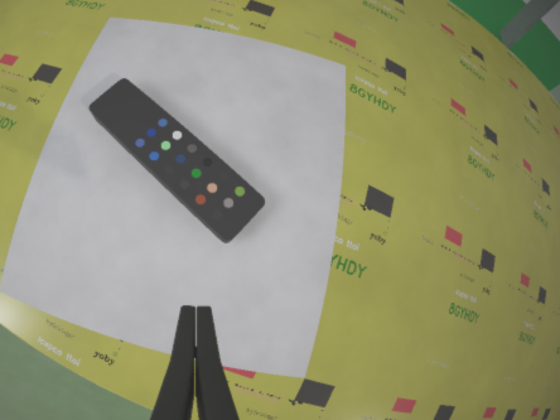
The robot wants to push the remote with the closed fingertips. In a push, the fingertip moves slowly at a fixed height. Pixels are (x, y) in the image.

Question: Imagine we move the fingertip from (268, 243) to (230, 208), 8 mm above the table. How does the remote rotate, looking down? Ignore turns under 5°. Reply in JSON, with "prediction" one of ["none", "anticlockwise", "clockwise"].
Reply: {"prediction": "none"}
